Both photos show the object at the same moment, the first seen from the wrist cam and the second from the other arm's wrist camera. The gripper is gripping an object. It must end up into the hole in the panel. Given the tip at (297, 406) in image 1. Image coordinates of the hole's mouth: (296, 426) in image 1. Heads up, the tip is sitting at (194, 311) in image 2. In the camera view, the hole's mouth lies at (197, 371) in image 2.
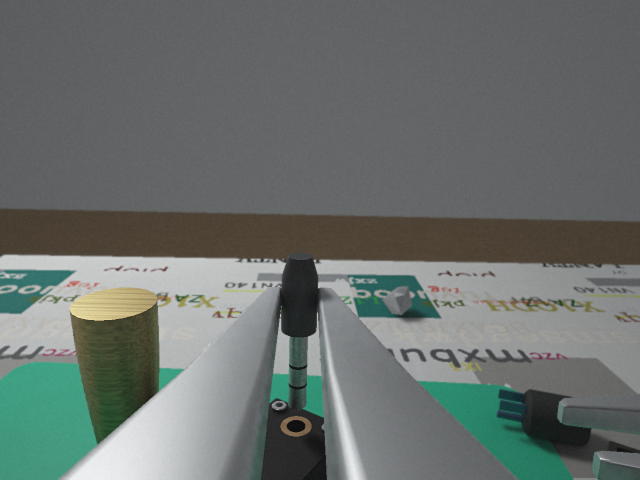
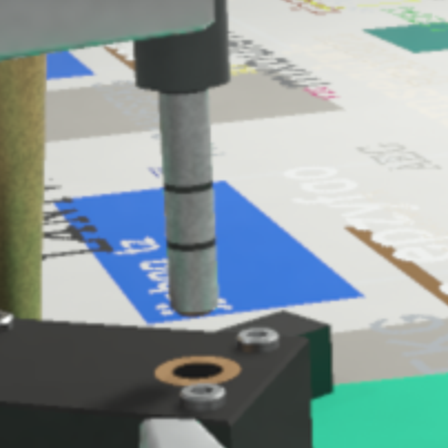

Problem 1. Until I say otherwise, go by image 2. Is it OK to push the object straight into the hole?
Yes. It's lined up and straight, so slide it straight in.
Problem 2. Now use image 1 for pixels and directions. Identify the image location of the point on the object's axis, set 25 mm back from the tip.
(298, 342)
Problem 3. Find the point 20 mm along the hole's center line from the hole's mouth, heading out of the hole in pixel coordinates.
(297, 376)
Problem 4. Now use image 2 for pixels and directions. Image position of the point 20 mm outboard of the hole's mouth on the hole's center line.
(189, 222)
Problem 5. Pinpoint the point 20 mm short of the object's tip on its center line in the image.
(186, 160)
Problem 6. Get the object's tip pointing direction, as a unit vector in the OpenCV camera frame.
[0.06, 0.96, 0.26]
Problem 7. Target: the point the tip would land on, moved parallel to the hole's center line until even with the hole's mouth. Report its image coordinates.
(197, 371)
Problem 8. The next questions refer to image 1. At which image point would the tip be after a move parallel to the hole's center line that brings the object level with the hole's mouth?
(296, 426)
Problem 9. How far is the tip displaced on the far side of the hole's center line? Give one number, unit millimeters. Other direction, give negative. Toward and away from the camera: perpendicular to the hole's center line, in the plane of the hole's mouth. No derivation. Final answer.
0
